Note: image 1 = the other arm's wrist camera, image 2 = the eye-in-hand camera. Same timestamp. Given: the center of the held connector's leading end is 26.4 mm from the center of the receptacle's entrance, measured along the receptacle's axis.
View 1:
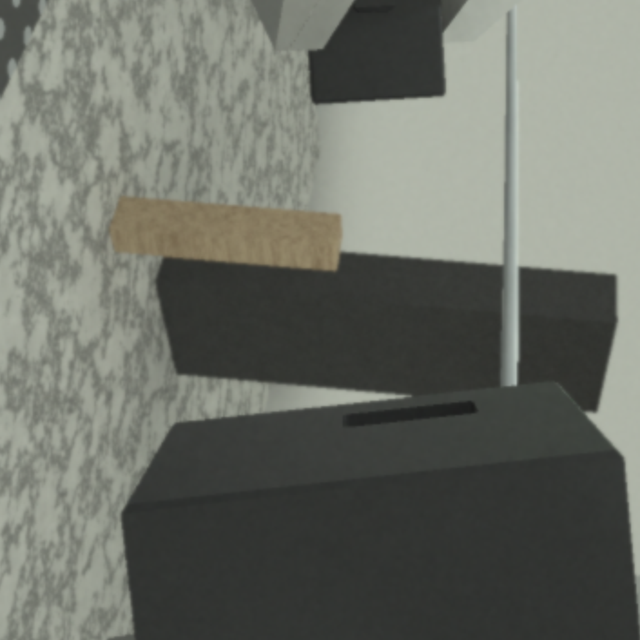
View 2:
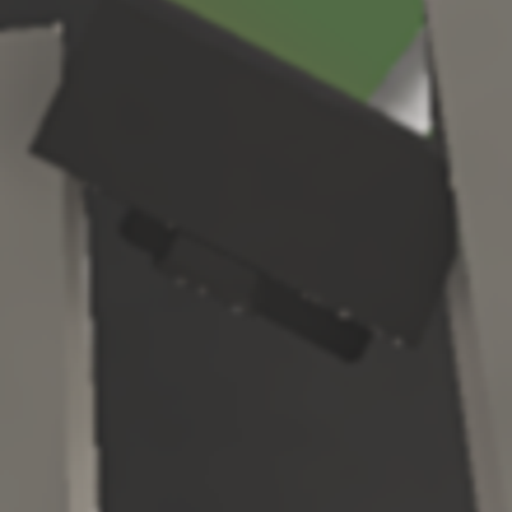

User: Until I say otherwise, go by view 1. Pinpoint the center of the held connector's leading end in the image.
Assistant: [377, 100]
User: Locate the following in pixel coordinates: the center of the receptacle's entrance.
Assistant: [409, 413]
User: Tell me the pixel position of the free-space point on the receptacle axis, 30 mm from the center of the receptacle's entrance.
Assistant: [373, 57]
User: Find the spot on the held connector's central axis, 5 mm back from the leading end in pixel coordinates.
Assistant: [374, 39]
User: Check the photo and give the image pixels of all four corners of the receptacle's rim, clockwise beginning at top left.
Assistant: [342, 414], [472, 400], [479, 412], [342, 427]
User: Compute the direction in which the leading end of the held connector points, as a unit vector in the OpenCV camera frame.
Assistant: [0.06, 0.99, 0.10]
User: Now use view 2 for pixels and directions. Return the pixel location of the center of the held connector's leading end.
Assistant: [253, 190]
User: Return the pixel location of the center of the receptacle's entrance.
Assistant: [261, 245]
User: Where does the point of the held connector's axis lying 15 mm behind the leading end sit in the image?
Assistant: [257, 167]
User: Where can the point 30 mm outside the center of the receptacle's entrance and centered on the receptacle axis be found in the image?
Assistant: [254, 176]
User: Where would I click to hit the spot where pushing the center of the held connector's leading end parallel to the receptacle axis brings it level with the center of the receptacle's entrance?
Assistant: [259, 248]
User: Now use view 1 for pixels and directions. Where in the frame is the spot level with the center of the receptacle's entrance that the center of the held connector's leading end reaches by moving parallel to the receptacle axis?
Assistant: [409, 414]
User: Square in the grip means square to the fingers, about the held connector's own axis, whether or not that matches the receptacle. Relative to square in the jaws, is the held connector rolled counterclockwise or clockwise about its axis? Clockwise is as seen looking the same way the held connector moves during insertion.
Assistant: Clockwise
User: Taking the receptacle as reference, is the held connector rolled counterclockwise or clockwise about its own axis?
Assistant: Counterclockwise
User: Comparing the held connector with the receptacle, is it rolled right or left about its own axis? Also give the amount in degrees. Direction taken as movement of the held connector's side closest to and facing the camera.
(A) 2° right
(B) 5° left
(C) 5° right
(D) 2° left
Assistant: A
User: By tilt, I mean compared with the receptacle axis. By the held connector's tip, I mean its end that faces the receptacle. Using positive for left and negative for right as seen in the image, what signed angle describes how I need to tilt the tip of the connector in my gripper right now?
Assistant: -2°
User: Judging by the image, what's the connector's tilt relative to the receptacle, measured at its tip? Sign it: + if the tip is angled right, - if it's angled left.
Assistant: -2°
